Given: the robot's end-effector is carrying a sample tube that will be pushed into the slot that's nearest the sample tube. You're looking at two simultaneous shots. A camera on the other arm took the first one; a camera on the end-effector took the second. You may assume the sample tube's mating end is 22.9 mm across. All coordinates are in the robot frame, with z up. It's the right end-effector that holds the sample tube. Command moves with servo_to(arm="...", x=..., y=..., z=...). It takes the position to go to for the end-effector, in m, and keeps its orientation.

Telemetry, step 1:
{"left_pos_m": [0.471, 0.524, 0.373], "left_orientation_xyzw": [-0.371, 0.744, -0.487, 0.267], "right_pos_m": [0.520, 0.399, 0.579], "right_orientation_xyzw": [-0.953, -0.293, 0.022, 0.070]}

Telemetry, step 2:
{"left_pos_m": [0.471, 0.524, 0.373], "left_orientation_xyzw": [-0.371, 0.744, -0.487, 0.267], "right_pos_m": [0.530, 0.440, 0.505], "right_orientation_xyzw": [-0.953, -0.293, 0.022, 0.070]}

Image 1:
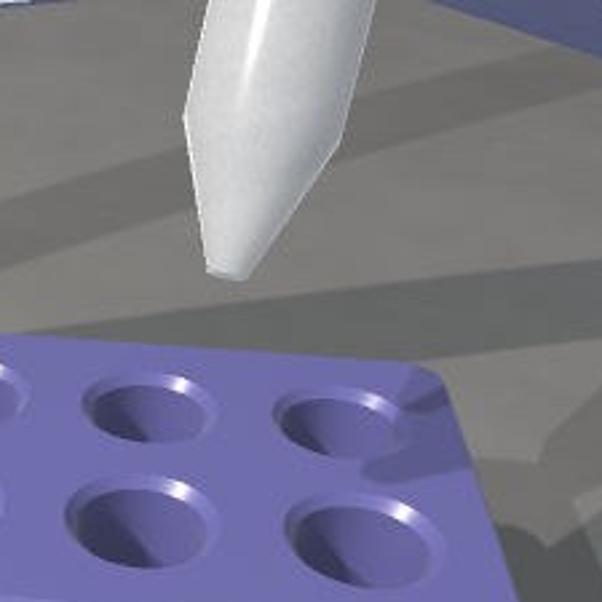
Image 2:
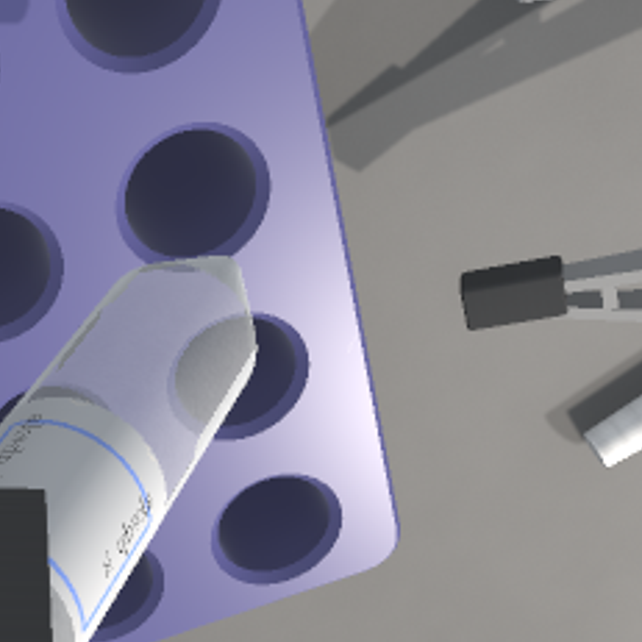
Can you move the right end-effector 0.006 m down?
servo_to(arm="right", x=0.530, y=0.440, z=0.499)

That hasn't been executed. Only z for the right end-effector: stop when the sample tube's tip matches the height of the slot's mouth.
servo_to(arm="right", x=0.530, y=0.440, z=0.463)
